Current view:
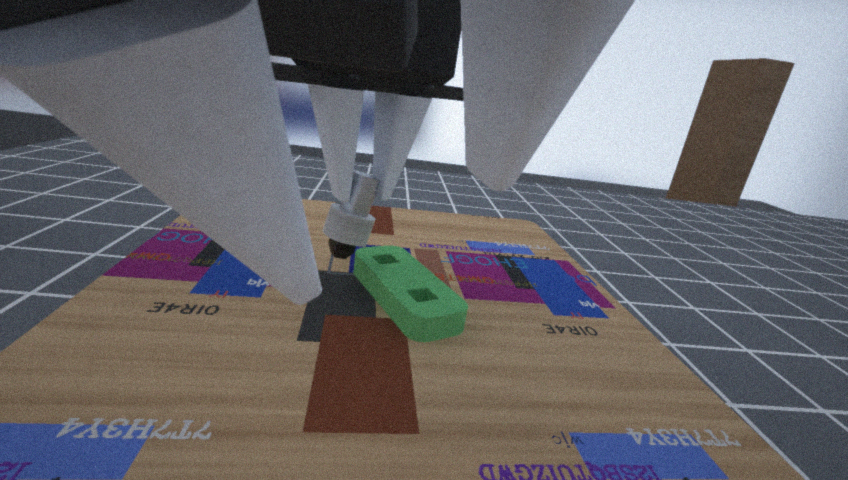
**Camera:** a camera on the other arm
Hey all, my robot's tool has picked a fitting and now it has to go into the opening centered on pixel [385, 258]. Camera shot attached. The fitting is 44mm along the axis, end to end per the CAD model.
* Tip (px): [338, 256]
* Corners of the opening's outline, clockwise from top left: [371, 255], [390, 253], [399, 261], [380, 264]
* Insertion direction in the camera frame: [-0.13, 0.93, 0.35]
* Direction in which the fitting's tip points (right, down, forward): [-0.36, 0.91, 0.20]
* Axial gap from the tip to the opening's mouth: 3.4 mm
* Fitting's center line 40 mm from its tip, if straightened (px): [343, 179]
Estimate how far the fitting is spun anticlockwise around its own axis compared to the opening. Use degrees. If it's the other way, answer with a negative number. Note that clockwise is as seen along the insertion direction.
0
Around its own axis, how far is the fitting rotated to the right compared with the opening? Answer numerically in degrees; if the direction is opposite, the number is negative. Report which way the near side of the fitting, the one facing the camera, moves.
0
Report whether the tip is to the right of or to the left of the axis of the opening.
Left
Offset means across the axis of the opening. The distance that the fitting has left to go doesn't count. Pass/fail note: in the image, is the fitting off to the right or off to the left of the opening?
Off to the left
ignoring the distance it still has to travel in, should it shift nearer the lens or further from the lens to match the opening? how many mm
further from the lens, 9.4 mm
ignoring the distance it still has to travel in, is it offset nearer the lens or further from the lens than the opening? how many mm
nearer the lens, 9.4 mm
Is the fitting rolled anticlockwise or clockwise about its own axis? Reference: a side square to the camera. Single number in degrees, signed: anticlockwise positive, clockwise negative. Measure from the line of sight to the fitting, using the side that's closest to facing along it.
26
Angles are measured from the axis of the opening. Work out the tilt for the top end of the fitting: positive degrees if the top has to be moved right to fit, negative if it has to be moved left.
-14°
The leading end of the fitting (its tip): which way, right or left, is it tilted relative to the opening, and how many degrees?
Left, 14°
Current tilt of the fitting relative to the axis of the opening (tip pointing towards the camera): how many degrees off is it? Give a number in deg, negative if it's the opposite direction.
7
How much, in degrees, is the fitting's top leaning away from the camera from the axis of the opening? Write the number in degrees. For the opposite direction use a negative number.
7
